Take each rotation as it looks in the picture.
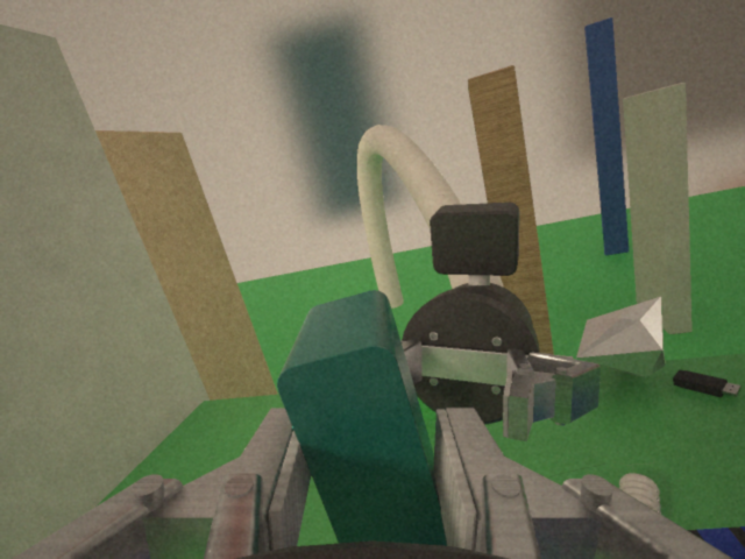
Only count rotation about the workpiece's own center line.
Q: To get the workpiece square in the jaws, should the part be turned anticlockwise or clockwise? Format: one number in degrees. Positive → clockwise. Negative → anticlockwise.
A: 16
